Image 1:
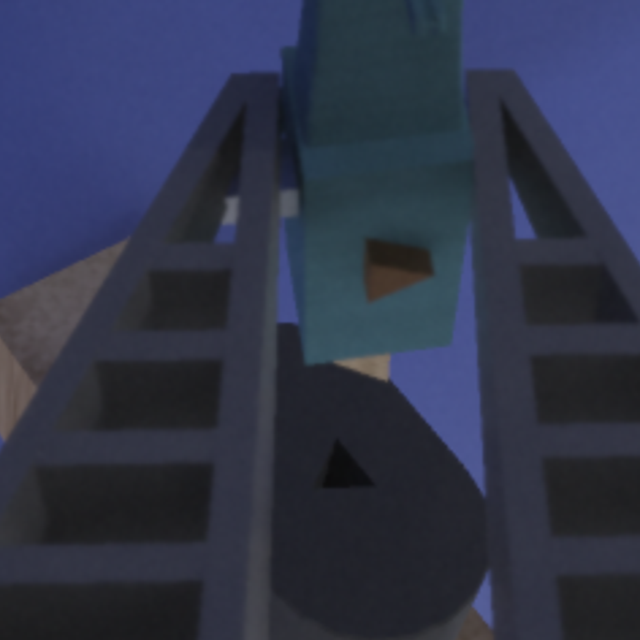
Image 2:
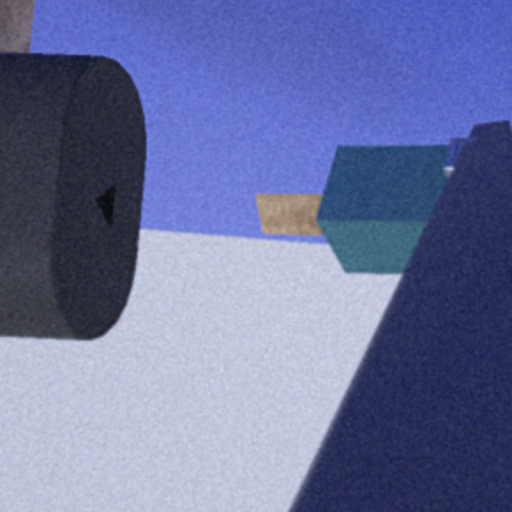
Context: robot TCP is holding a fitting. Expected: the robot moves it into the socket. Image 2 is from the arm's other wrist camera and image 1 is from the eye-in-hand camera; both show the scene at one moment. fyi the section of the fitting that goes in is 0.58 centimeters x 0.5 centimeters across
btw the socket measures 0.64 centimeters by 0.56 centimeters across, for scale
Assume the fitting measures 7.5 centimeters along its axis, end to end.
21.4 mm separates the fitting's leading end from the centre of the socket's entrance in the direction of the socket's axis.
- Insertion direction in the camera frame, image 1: [-0.18, 0.64, 0.74]

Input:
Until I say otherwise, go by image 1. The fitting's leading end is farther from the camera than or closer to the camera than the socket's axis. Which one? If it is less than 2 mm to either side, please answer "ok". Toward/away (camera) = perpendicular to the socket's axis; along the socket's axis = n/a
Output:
ok

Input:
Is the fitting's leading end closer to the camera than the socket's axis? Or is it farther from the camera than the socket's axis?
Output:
Closer
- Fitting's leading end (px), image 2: (263, 209)
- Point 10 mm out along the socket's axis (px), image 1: (358, 416)

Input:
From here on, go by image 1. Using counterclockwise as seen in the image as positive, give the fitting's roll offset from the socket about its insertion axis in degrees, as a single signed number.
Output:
-28

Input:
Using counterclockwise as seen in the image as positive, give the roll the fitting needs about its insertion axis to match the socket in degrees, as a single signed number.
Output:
28
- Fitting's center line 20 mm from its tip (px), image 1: (370, 233)
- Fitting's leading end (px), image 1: (363, 356)
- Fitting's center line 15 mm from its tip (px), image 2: (372, 210)

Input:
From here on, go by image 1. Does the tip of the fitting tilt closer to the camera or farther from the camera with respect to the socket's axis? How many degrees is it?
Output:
8° farther

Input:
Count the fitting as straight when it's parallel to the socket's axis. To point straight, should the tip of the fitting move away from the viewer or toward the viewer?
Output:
toward
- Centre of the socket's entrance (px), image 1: (341, 470)
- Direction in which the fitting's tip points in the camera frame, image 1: [-0.04, 0.57, 0.82]
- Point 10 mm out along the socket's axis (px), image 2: (182, 207)
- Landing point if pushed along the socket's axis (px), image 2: (101, 202)

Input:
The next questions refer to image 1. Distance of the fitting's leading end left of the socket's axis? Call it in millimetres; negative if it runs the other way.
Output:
1.1

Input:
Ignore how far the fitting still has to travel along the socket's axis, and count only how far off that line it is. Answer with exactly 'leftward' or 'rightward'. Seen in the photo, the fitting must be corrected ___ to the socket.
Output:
rightward
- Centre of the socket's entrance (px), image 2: (107, 204)
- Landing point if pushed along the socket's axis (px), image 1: (326, 479)
